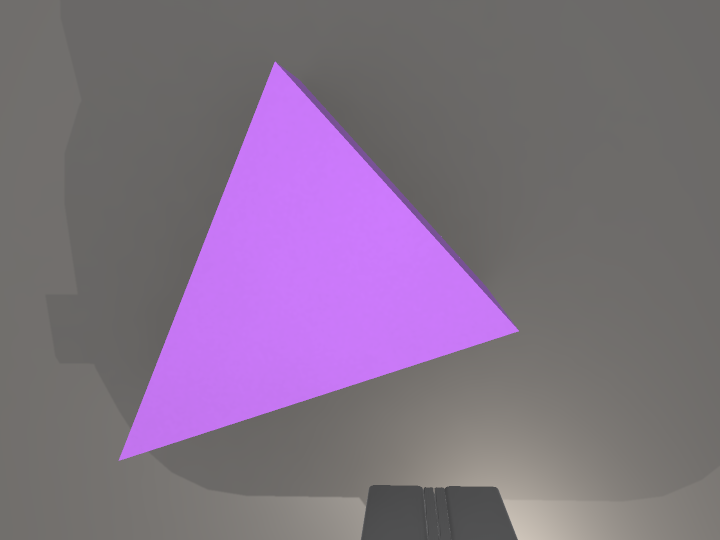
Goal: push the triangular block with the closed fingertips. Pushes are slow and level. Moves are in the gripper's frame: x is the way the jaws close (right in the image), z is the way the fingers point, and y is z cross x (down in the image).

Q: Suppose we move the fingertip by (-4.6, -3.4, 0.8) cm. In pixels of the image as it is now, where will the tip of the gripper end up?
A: (156, 338)

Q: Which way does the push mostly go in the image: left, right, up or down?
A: left

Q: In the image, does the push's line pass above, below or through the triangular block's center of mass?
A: Below it

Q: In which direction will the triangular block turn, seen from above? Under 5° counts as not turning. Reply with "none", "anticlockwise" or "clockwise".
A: clockwise

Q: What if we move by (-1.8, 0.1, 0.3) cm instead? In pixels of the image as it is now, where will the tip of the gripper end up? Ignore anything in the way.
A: (328, 515)

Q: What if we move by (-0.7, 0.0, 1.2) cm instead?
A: (390, 475)

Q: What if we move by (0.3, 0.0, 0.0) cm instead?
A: (445, 528)
